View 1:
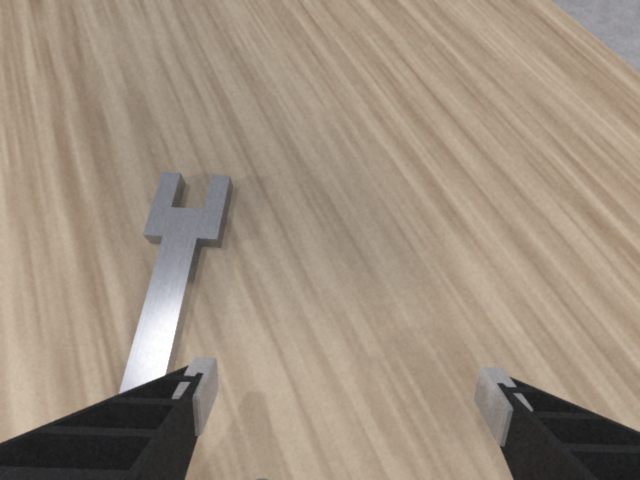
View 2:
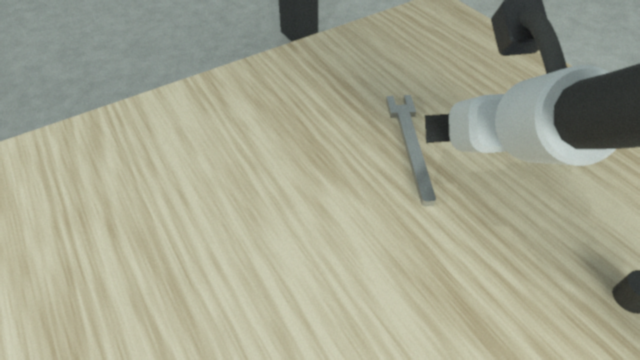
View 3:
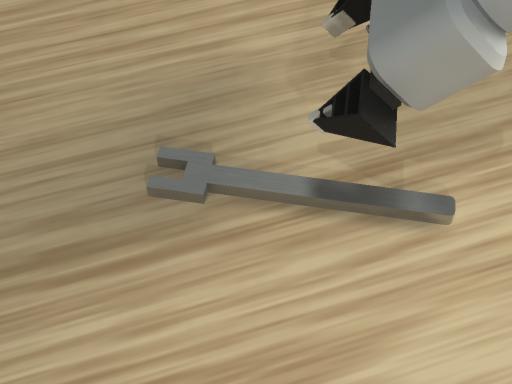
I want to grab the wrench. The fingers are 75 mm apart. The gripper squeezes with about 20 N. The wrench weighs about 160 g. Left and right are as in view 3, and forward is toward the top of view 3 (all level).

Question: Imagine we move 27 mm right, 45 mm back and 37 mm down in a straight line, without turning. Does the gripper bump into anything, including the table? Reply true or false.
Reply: true
